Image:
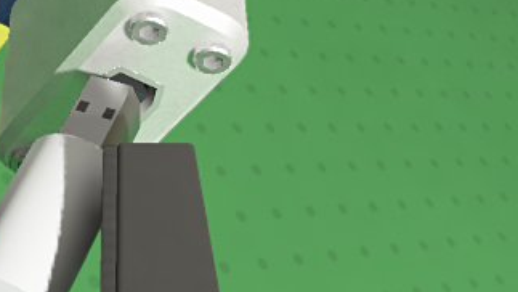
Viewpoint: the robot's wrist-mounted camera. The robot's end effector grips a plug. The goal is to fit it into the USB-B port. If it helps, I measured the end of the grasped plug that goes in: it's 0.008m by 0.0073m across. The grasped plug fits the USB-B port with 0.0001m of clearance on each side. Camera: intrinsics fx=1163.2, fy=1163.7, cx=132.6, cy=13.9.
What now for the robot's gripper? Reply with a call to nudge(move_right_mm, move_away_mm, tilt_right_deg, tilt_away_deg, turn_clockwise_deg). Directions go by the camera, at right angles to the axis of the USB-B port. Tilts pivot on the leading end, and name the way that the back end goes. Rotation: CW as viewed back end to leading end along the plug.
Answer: nudge(1.5, 3.6, 20, 1, 33)
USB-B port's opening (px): (123, 96)
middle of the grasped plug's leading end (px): (112, 99)
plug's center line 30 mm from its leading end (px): (15, 280)
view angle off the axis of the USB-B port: 48°
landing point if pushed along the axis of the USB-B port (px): (113, 77)
